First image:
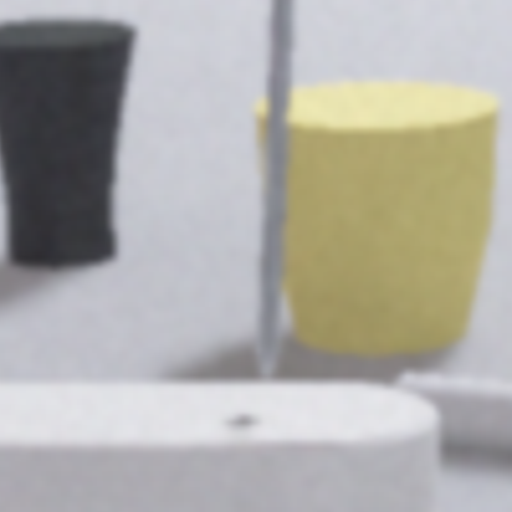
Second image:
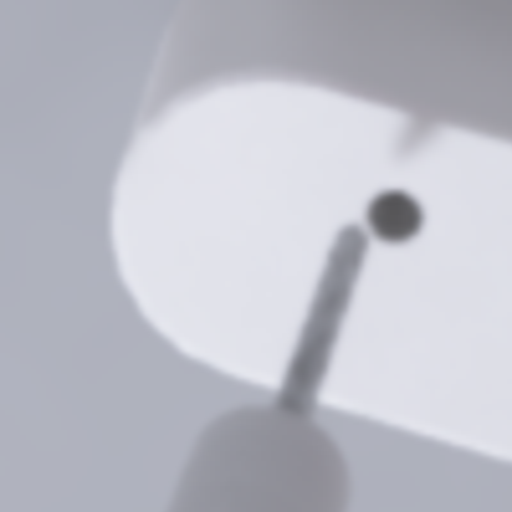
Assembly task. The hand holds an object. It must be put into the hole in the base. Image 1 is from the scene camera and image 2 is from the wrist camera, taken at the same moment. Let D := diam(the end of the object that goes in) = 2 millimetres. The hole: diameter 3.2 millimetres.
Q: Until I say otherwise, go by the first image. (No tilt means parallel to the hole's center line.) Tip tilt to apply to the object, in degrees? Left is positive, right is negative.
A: -4°
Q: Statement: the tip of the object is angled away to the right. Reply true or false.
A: false
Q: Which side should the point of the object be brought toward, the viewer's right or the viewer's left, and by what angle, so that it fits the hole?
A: The viewer's right, 4°
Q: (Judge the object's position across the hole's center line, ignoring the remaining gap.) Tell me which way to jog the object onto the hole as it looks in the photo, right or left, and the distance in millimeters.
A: Left, 2.1 millimeters
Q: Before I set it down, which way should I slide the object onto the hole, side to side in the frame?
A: Left
